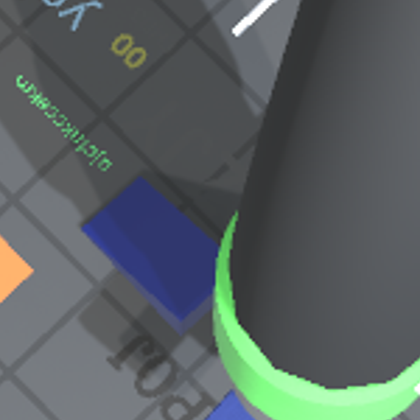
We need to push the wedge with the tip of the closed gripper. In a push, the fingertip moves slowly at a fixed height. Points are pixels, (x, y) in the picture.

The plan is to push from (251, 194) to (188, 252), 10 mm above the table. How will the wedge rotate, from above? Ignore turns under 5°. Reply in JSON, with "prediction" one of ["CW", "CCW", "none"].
{"prediction": "none"}
